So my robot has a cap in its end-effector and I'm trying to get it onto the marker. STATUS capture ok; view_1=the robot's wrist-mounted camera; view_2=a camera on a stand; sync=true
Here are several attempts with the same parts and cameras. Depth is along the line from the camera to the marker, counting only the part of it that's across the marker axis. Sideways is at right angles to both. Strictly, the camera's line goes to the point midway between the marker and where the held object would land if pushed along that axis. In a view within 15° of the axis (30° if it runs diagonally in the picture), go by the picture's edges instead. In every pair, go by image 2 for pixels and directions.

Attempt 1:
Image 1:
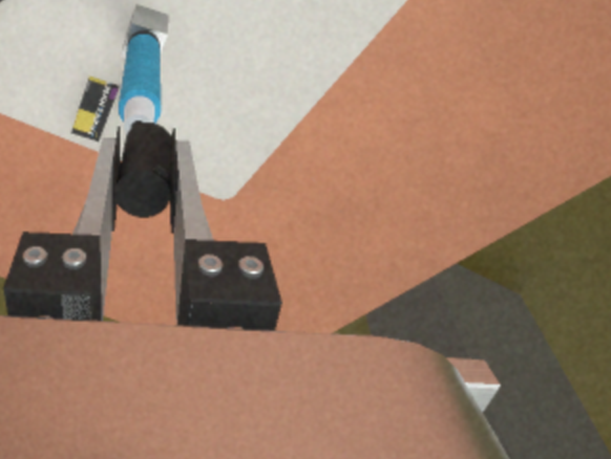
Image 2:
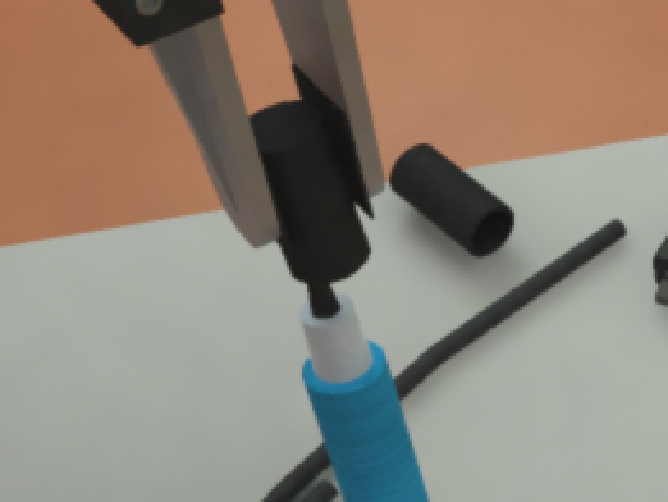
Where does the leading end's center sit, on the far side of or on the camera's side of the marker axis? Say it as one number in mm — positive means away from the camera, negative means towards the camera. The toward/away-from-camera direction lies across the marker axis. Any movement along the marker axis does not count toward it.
1

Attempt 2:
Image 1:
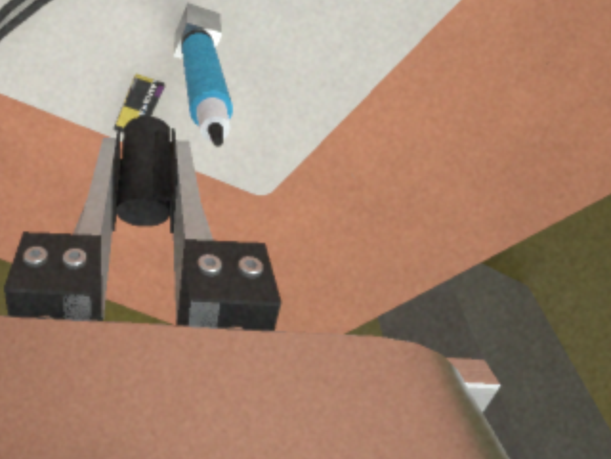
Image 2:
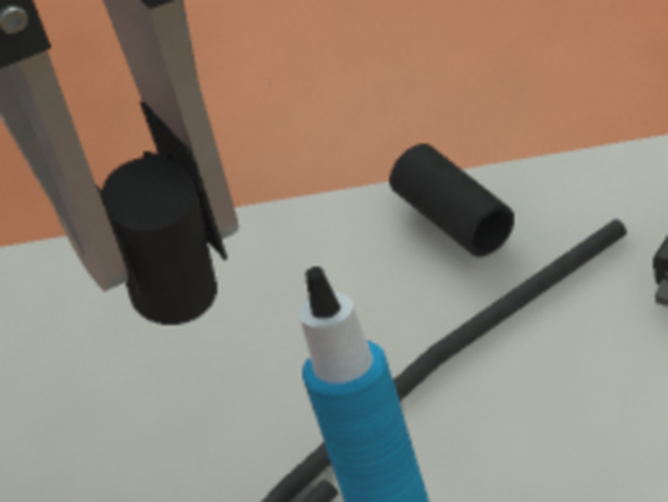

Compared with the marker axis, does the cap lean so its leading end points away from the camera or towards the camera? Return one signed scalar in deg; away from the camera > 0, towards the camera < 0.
20

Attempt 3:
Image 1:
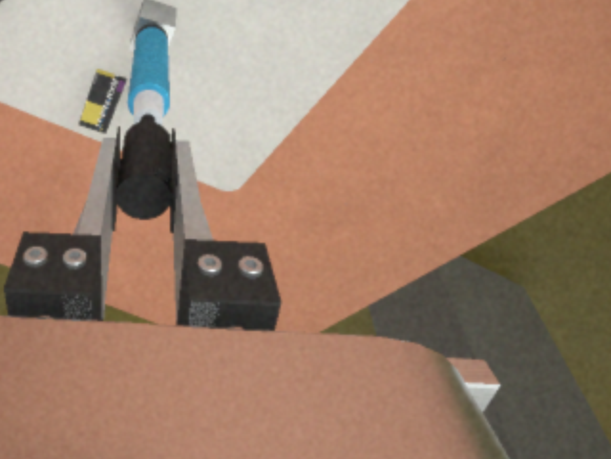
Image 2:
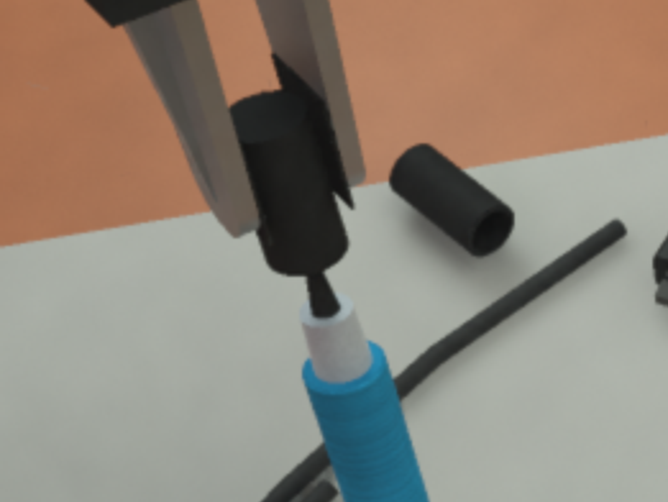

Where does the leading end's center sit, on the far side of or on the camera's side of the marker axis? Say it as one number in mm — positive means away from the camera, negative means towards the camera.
0

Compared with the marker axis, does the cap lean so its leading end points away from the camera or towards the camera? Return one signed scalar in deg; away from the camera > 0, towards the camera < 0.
0

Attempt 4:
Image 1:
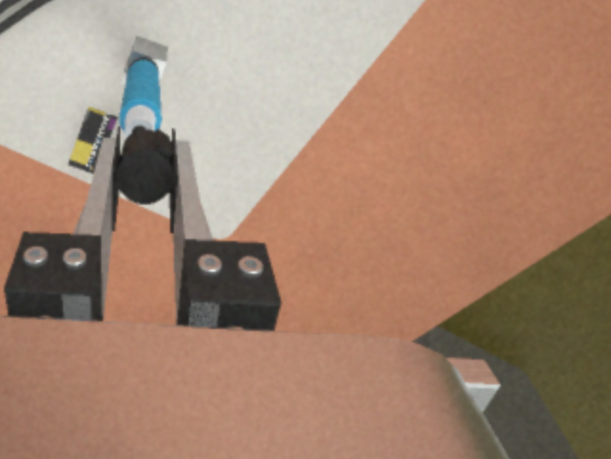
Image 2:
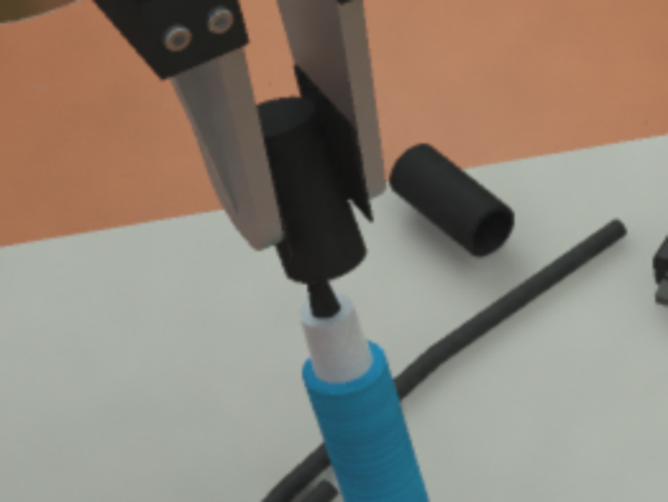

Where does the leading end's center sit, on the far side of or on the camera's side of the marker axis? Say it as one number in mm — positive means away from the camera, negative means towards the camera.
-2

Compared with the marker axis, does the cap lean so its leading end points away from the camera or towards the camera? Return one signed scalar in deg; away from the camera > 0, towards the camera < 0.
-9

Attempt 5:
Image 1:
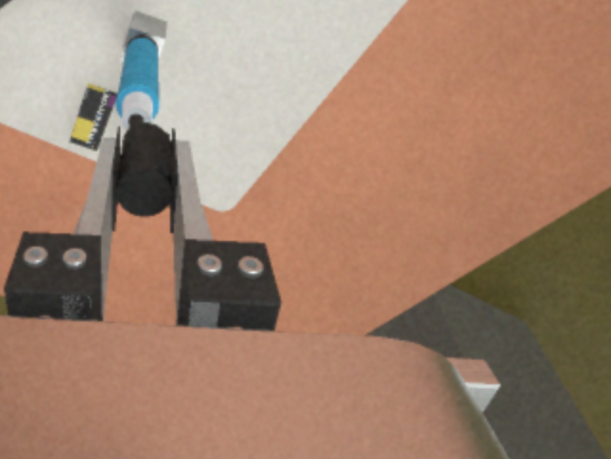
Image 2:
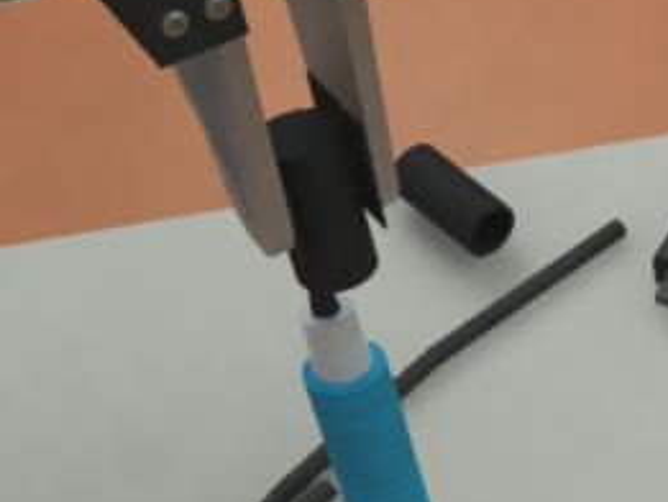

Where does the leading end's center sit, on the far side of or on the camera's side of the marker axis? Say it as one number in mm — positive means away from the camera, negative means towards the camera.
-2

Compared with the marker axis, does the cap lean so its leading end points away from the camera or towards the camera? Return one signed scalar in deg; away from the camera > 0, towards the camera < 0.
0

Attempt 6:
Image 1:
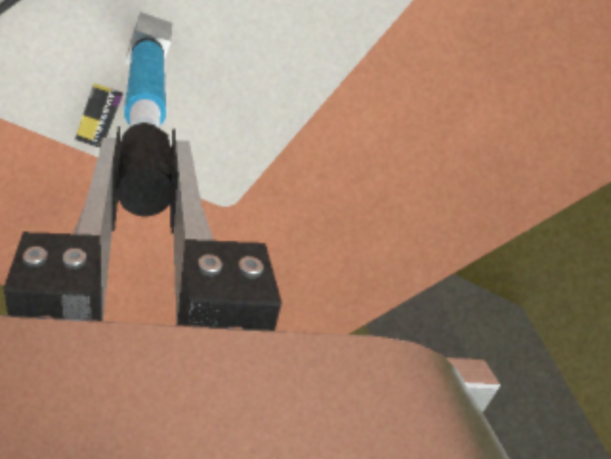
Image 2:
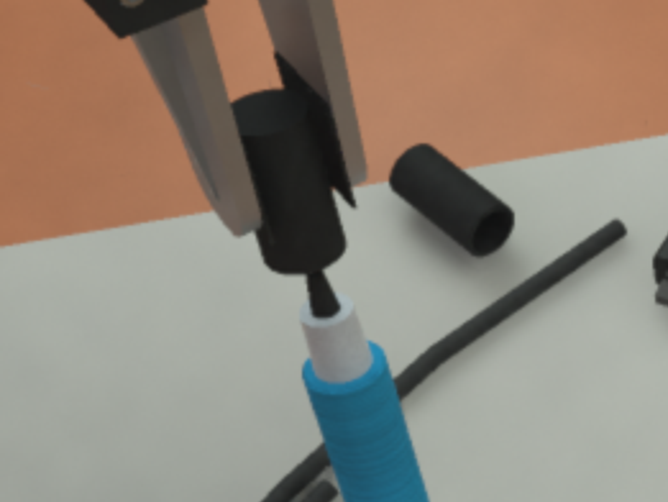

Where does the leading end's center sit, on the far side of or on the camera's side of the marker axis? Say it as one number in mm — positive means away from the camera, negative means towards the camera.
2

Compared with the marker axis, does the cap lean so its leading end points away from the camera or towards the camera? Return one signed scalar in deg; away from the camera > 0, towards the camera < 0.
-3
